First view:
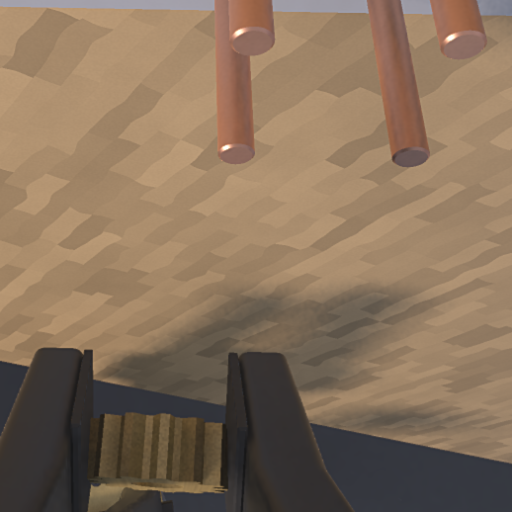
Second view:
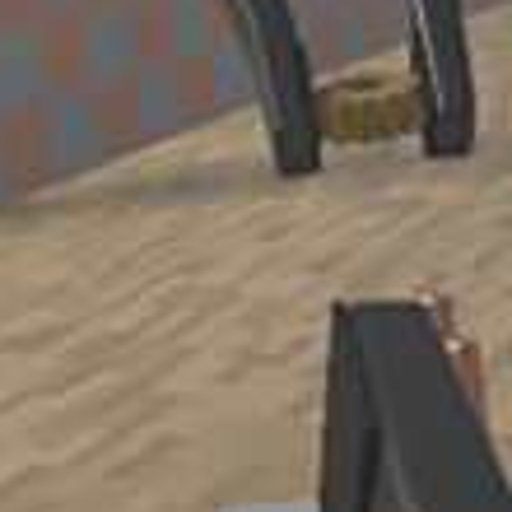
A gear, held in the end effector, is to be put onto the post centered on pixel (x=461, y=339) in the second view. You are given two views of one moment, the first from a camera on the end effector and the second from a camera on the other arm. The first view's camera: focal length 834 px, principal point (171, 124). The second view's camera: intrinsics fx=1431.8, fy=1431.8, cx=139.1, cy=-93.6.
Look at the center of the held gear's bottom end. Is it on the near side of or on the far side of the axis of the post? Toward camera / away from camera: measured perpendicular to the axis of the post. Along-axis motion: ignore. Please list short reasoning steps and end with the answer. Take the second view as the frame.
The second view: leading end at (373, 127), post at (461, 339)
The first view: leading end at (161, 425), post at (236, 155)
Let g be the gap along the axis, d the offset away from the second view's camera, and s the offset to the right in the second view
s ≈ -12.0 mm
In the second view it looks 41.2 mm out along the axis: 0.95 g + 0.32 d + 0.01 s = 41.2
In the first view it looks 41.7 mm out along the axis: 0.85 g - 0.52 d + 0.11 s = 41.7
Solving: g = 46.0 mm, d = -7.5 mm
Answer: near side
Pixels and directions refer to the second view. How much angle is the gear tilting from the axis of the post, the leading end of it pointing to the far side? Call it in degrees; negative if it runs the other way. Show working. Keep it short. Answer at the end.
If it were straight, the gear would be seen about 79° from end-on
It's seen about 73° from end-on
Its tail end leans 79 - 73 = 6° to the near side, so its leading end points to the far side
Answer: 6
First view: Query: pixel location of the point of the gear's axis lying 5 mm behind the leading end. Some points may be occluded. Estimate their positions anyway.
(158, 459)
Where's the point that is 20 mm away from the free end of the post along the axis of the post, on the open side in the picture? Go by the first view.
(240, 256)
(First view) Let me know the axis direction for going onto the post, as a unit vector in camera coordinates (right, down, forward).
[0.01, -0.83, 0.56]
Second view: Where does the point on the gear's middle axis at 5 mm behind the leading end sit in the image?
(369, 103)
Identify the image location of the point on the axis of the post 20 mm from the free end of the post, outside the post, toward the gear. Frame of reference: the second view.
(449, 242)
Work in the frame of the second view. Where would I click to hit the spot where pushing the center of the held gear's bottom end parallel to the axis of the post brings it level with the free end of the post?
(403, 356)
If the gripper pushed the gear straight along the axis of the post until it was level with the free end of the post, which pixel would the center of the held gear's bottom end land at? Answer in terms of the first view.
(165, 171)
